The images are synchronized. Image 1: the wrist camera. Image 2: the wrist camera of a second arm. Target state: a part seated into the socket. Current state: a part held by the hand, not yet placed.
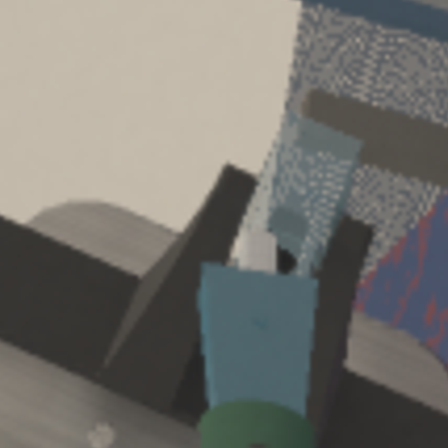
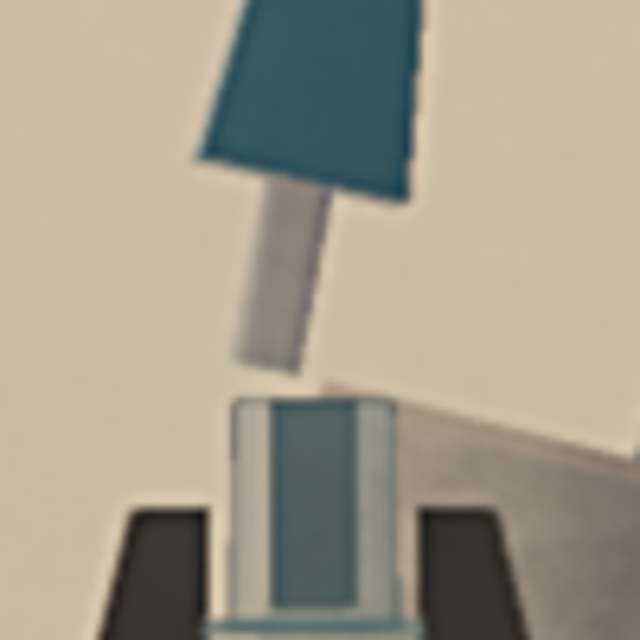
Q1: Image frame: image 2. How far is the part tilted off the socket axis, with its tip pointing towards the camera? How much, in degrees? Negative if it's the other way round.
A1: -1
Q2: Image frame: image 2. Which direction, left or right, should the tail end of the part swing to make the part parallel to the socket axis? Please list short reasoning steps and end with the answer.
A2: Tip at (262, 370)
20 mm back along its center line: (318, 81)
If it were straight, that would be at (265, 76)
The difference has a component of 52.4 px right
At about 13.78 px/mm, that's 52.4 / 13.78 = 3.8 mm
Its tail end leans asin(3.8 / 20) = 11° that way, so its tip points left
Answer: left
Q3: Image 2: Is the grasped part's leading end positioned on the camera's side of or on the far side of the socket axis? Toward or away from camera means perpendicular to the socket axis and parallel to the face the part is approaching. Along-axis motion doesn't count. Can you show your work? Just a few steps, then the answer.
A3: Image 2: tip at (262, 370), socket at (313, 399)
Image 1: tip at (258, 239), socket at (276, 259)
Let g be the gap along the axis, d the offset away from image 2's camera, and s the offset to the right in image 2
s ≈ -3.5 mm
In image 2 it looks 1.9 mm out along the axis: 1.0 g - 0.02 d = 1.9
In image 1 it looks -1.7 mm out along the axis: 0.47 g - 0.88 d + 0.02 s = -1.7
Solving: g = 2.0 mm, d = 2.9 mm
Answer: far side
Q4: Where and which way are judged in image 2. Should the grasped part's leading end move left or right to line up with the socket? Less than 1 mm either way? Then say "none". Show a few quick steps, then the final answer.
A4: Tip at (262, 370), socket at (313, 399)
Gap along the axis ≈ 2.0 mm
Pushed straight in, it lands at (262, 400)
Its miss has a component of 51.1 px left
Scale that way ≈ 14.71 px/mm
Offset = 51.1 / 14.71 = 3.5 mm
Answer: right
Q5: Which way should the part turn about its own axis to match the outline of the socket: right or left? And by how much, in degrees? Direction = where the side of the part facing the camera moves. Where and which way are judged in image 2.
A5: Hard to tell from this view: probably between 18° left and 12° right. A closer look or another angle would help.
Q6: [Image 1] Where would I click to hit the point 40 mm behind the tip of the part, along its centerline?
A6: (257, 421)
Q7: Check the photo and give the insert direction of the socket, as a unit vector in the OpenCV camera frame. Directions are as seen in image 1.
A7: [0.20, -0.21, 0.96]
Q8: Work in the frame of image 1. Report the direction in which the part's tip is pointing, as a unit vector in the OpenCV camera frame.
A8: [0.02, -0.29, 0.96]
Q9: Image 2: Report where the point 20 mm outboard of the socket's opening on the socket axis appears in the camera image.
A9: (314, 98)
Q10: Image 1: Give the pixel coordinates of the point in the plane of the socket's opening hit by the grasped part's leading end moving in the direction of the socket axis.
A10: (260, 233)
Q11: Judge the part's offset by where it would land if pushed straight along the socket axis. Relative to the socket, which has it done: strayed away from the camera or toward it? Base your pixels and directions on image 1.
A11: toward
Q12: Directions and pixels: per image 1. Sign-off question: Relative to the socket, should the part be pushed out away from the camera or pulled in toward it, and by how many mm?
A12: Out away from the camera, 2.8 mm
